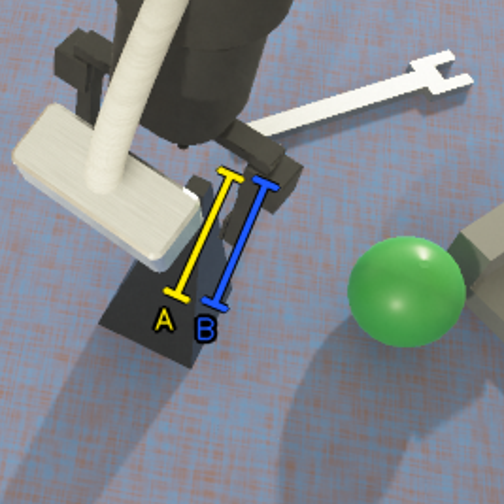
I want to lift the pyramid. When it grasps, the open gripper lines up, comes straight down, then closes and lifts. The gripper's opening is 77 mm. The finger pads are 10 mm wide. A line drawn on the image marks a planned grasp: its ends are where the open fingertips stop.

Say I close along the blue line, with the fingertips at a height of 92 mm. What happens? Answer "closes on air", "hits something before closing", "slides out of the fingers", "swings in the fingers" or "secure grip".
closes on air
